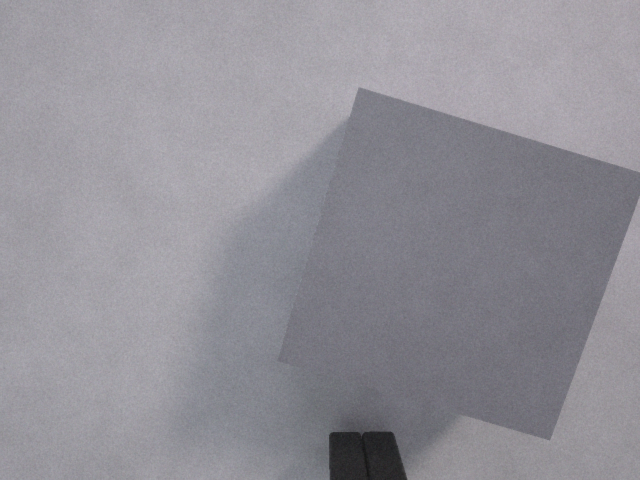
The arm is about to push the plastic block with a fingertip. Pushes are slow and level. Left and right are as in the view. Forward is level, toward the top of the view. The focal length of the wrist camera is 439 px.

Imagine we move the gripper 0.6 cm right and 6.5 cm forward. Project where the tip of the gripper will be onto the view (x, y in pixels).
(384, 236)

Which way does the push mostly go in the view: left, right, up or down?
up

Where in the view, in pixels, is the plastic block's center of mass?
(438, 260)

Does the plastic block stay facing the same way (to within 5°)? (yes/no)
no
